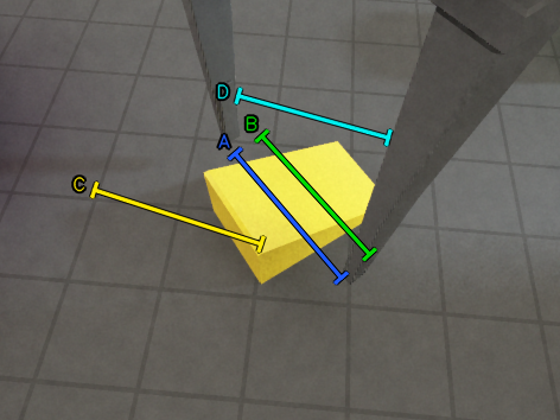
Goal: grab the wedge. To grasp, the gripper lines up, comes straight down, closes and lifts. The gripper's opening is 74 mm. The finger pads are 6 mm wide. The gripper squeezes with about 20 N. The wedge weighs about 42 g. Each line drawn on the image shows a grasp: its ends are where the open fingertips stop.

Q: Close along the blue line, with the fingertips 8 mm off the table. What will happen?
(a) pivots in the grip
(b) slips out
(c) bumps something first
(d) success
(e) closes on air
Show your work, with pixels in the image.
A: Open fingertips: (235, 153) and (341, 277)
Way in: clear.
The fingers overlap it by 16 mm from their tips.
Width at the pads: 40 mm
Once gripped, the pads press on it about 5° from head-on.
Weight: about 42 g
Center of mass: (285, 207), 1 mm horizontally from the middle of where it's gripped
The pads can hold that.
Answer: d
